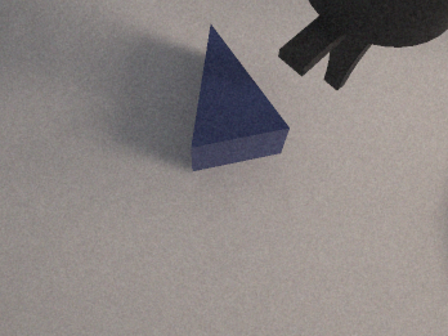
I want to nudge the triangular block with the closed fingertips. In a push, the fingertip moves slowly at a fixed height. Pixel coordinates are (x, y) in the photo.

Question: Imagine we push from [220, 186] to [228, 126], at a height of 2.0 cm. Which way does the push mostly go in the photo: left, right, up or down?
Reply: up

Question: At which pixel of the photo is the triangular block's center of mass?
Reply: [228, 110]

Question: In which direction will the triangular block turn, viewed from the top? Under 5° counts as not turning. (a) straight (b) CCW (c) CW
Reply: a
